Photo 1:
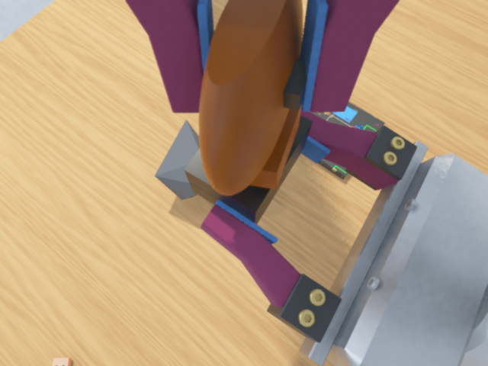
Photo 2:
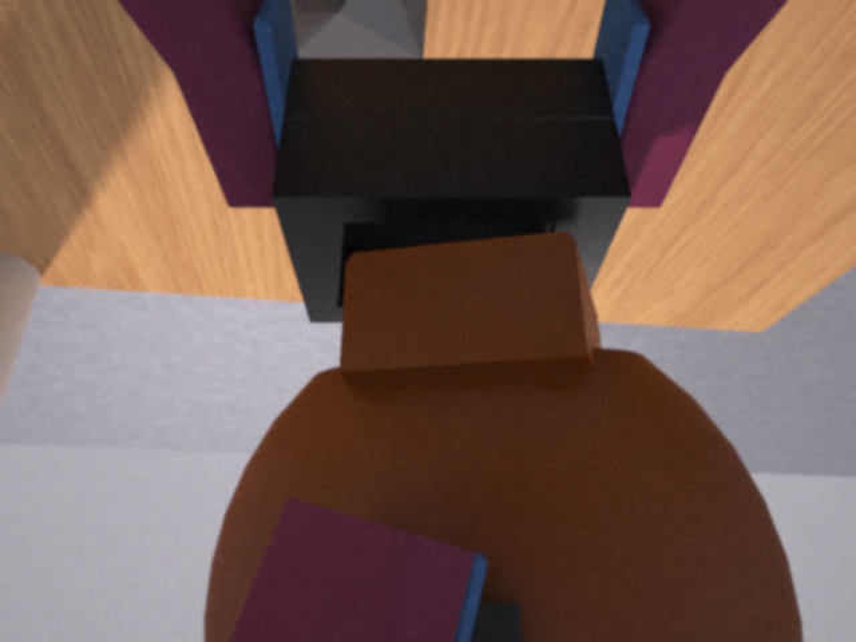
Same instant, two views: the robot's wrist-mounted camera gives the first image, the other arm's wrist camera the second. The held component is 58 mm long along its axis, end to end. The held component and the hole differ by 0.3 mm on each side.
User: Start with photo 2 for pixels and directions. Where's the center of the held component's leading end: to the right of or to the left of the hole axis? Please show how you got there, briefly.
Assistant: Tip at (468, 281), hole at (446, 269)
Gap along the axis ≈ 5.4 mm
Pushed straight in, it lands at (467, 245)
Its miss has a component of 21.2 px right
Scale that way ≈ 7.7 px/mm
Offset = 21.2 / 7.7 = 2.8 mm
Answer: Right
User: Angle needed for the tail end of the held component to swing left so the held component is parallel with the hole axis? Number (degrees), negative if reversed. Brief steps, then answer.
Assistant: Tip at (468, 281)
30 mm back along its center line: (476, 541)
If it were straight, that would be at (480, 538)
The difference has a component of 3.8 px left
At about 9.98 px/mm, that's 3.8 / 9.98 = 0.4 mm
Its tail end leans asin(0.4 / 30) = 1° that way, so its tip points right
Answer: -1
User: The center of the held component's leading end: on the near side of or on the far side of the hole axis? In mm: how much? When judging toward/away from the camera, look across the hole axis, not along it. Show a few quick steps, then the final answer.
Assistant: Photo 2: tip at (468, 281), hole at (446, 269)
Photo 1: tip at (260, 150), hole at (250, 145)
Let g be the gap along the axis, d the offset away from photo 2's camera, and s the offset to the right in photo 2
s ≈ 2.7 mm
In photo 2 it looks 1.6 mm out along the axis: 0.83 g + 0.55 d - 0.01 s = 1.6
In photo 1 it looks 3.6 mm across the axis (right is positive): -0.9 d - 0.44 s = 3.6
Solving: g = 5.5 mm, d = -5.3 mm
Answer: Near side, 5.3 mm
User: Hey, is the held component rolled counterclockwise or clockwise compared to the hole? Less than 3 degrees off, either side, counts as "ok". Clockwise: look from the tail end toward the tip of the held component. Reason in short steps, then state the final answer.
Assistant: Across its tip, its midline runs from (356, 291) to (589, 270)
Matched to the hole, that would run from (351, 280) to (586, 282)
So it's rolled about 12° counterclockwise
Answer: Counterclockwise
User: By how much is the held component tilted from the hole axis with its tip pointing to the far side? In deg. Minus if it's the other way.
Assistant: -5
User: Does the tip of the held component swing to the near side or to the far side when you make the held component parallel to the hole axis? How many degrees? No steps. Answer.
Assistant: Far side, 5 degrees
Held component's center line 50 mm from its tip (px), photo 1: (253, 41)
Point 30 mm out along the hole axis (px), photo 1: (251, 98)
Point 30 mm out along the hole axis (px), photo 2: (452, 496)
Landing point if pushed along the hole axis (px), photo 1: (259, 157)
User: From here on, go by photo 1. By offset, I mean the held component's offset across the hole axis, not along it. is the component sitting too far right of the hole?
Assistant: yes
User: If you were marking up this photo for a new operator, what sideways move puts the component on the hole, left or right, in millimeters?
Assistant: Left, 3.7 mm
